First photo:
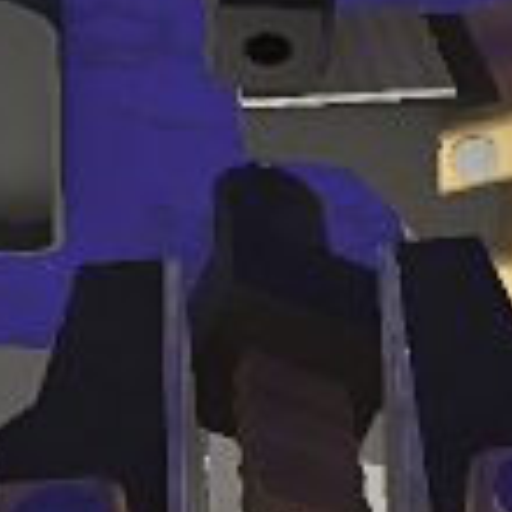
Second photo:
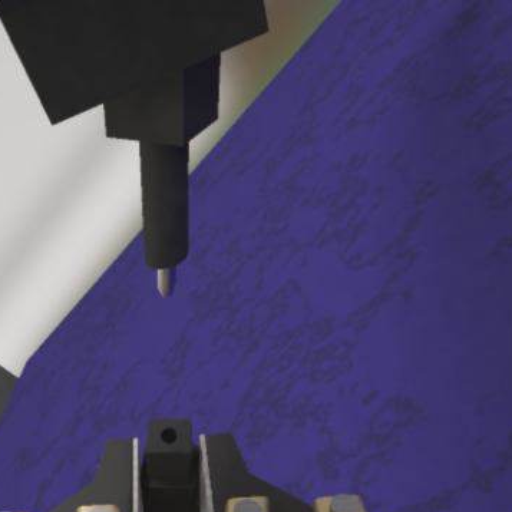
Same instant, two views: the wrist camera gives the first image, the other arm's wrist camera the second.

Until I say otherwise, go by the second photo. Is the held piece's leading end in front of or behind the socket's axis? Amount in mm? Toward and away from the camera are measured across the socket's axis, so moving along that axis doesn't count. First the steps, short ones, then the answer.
The second photo: leading end at (167, 293), socket at (169, 435)
The first photo: leading end at (262, 170), socket at (268, 49)
Let g be the gap along the axis, d the offset away from the second photo's camera, and s the offset to the right in the second photo
s ≈ 0.7 mm
In the second photo it looks 21.1 mm out along the axis: 0.75 g + 0.66 d = 21.1
In the first photo it looks -0.9 mm across the axis (right is positive): -1.0 d + 0.03 s = -0.9
Solving: g = 27.3 mm, d = 0.9 mm
Final answer: behind, 0.9 mm
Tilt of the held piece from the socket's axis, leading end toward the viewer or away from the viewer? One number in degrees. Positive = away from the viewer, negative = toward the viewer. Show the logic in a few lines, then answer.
If it were straight, the held piece would be seen about 63° from end-on
It's seen about 61° from end-on
Its rear end leans 63 - 61 = 2° toward the viewer, so its leading end points away from the viewer
Final answer: 2
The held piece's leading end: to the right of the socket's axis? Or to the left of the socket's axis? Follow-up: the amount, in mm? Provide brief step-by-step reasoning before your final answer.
Leading end at (167, 293), socket at (169, 435)
Gap along the axis ≈ 27.3 mm
Pushed straight in, it lands at (173, 431)
Its miss has a component of 3.9 px to the right
Scale that way ≈ 5.57 px/mm
Offset = 3.9 / 5.57 = 0.7 mm
Final answer: right, 0.7 mm
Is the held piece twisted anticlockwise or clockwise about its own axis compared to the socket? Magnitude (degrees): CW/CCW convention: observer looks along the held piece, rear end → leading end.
clockwise, 21°
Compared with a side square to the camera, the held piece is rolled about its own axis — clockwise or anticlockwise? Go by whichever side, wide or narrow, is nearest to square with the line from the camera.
clockwise
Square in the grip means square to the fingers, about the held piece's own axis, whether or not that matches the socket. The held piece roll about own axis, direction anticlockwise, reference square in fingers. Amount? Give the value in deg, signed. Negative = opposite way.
-28
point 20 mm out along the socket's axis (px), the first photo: (273, 139)
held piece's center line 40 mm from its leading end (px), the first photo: (299, 454)
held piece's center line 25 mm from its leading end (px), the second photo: (163, 106)
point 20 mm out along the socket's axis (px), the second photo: (164, 338)
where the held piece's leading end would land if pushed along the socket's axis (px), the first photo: (257, 42)
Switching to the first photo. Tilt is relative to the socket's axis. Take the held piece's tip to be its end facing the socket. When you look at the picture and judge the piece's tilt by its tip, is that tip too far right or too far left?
The tip is too far left.
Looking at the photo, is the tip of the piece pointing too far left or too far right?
It's pointing too far left.
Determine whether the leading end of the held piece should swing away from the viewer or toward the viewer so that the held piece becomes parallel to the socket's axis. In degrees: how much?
toward, 1°
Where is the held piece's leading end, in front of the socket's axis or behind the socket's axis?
in front
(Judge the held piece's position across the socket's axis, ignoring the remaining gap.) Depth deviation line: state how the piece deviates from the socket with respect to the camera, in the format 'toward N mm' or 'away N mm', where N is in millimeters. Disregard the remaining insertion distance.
toward 0.7 mm
